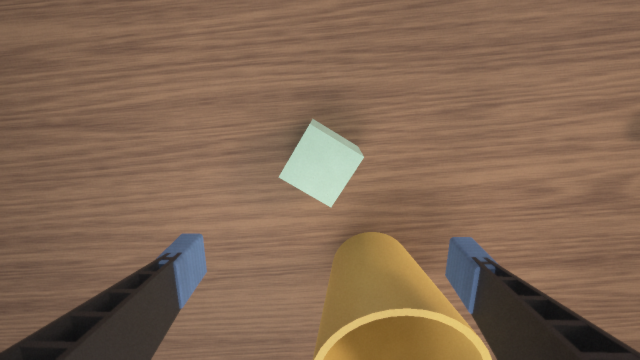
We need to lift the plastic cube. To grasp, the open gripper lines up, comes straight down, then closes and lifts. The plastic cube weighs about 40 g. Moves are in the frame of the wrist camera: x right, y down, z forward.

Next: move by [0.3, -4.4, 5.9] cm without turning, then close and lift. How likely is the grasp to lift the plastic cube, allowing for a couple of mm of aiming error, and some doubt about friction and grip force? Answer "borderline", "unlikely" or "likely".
likely
